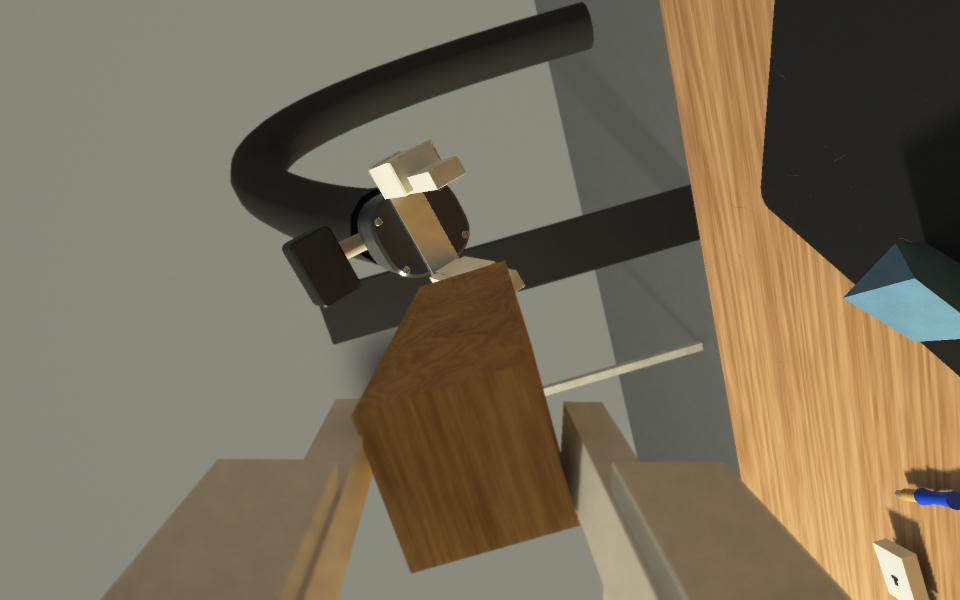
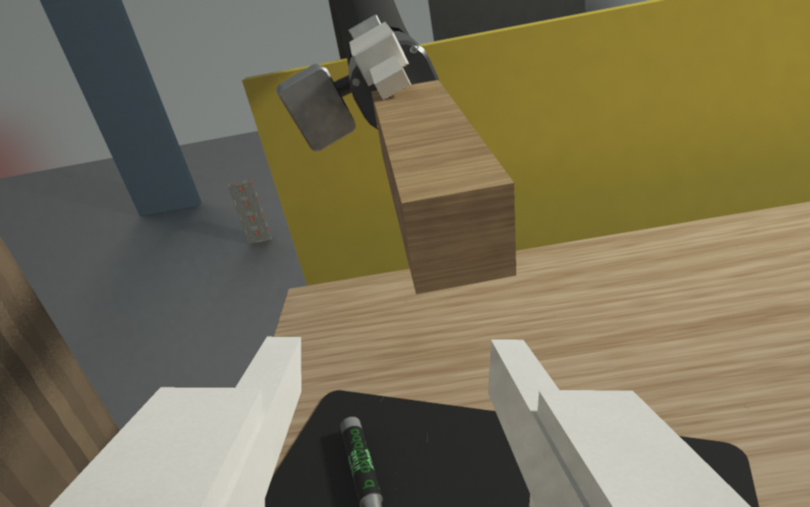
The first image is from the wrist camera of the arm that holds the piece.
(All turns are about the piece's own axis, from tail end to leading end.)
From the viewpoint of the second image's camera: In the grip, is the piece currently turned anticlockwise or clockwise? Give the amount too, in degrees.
clockwise, 19.2°
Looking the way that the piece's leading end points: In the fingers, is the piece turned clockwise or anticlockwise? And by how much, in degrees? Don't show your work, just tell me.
anticlockwise, 19.2°
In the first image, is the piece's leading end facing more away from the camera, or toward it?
away
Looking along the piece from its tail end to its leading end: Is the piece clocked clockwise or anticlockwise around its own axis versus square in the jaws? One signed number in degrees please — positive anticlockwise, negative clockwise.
19.2
